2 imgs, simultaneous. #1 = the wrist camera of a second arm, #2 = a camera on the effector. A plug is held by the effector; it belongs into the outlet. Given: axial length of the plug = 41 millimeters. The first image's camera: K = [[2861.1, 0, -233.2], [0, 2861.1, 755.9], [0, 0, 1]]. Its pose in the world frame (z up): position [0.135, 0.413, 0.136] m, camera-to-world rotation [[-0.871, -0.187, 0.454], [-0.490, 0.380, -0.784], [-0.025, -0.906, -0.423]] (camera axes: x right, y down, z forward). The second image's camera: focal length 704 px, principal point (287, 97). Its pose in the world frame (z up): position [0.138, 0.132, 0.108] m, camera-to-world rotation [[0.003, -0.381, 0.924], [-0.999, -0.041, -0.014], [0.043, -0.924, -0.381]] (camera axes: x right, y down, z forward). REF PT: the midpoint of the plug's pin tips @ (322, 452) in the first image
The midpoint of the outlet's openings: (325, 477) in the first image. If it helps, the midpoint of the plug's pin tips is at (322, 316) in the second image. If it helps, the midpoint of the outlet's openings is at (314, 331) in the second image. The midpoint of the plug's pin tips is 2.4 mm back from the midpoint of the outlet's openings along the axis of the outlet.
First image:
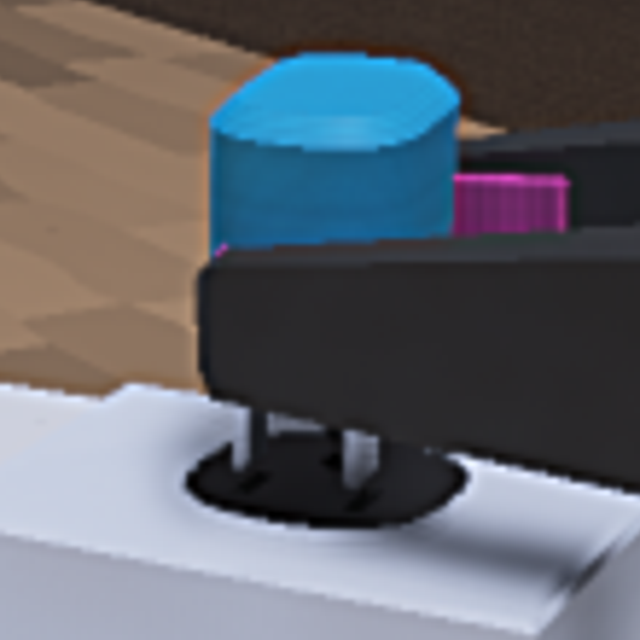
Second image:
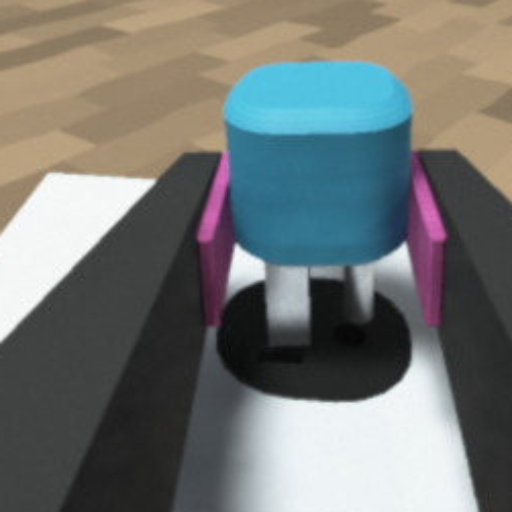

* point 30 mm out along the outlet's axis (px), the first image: (342, 209)
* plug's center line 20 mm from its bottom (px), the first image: (328, 280)
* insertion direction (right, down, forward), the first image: [0.03, 0.91, 0.42]
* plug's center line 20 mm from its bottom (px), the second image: (320, 211)
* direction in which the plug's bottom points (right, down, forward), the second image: [0.04, 0.92, 0.39]
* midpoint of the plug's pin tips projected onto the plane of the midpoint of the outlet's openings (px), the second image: (321, 328)
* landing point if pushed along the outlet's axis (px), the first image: (321, 473)

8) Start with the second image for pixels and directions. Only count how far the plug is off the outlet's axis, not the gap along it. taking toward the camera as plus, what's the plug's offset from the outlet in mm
-1.1 mm

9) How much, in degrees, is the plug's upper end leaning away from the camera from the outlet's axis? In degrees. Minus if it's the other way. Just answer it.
-1

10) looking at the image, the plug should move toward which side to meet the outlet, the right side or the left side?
the left side

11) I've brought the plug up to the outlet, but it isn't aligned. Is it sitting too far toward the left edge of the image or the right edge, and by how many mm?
The right edge, 1.2 mm

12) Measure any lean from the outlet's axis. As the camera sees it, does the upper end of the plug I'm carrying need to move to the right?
Yes

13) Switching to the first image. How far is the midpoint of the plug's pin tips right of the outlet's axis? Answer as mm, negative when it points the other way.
-0.5
